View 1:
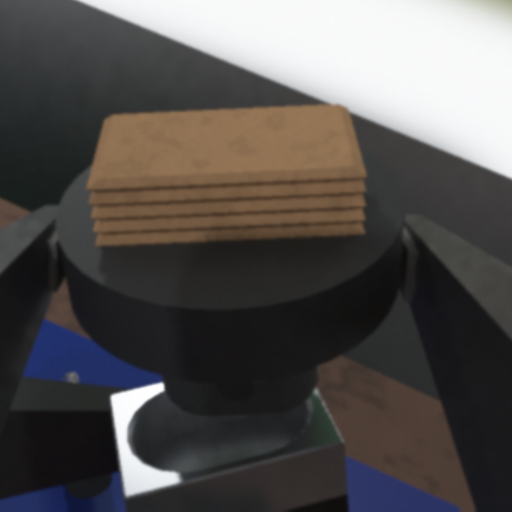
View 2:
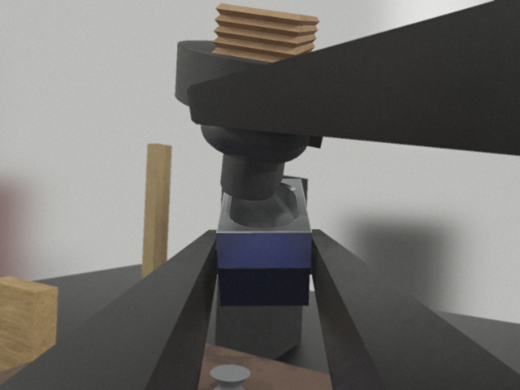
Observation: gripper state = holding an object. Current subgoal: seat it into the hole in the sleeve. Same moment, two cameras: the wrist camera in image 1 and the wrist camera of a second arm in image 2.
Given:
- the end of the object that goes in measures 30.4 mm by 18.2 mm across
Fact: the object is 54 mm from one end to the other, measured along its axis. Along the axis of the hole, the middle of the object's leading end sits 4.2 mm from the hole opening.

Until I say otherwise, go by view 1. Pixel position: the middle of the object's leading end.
[240, 379]
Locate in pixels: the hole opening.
[219, 416]
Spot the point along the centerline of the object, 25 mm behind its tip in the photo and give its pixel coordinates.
[234, 279]
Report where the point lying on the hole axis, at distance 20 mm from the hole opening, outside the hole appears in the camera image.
[207, 329]
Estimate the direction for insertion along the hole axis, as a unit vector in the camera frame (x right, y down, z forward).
[0.10, 0.92, 0.38]
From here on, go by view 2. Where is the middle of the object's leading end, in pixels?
[252, 183]
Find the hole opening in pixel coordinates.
[263, 201]
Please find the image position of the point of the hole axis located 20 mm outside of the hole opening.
[263, 143]
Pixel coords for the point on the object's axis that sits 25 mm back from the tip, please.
[262, 110]
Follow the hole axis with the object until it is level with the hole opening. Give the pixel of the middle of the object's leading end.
[252, 194]
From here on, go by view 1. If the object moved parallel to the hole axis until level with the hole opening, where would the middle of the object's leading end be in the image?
[242, 397]
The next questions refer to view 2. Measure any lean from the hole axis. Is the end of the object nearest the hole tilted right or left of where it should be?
left
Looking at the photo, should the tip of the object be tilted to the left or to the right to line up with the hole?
To the right.
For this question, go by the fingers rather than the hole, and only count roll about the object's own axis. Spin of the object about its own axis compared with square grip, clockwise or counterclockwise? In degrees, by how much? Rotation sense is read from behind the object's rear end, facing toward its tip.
1° counterclockwise
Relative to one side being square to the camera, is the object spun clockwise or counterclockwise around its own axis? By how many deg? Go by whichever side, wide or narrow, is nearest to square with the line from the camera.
12° clockwise
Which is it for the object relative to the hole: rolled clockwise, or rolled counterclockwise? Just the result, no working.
clockwise
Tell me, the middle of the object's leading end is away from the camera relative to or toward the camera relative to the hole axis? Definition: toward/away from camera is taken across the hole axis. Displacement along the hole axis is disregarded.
away
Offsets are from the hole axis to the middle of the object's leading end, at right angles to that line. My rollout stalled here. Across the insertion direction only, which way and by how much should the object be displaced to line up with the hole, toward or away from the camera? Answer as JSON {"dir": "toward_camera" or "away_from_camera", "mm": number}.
{"dir": "toward_camera", "mm": 5.5}
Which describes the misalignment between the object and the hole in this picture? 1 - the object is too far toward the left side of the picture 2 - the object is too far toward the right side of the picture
1
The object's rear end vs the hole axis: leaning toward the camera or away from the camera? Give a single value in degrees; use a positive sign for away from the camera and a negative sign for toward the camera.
1
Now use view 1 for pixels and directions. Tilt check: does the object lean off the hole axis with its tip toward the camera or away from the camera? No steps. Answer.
away
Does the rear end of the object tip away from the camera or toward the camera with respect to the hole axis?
toward
